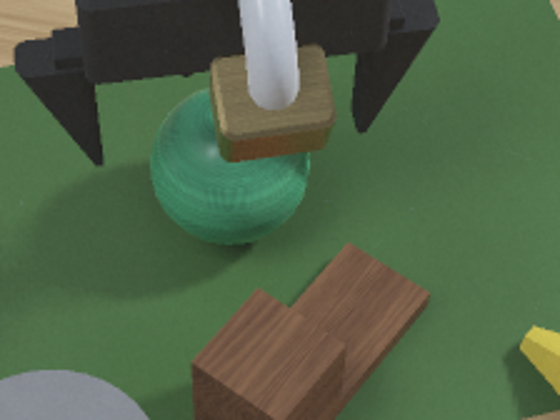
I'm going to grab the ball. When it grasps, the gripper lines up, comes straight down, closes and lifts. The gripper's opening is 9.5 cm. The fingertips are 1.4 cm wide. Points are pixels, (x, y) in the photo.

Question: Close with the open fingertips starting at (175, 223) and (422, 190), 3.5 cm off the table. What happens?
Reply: A finger catches its edge, and pushes it aside.
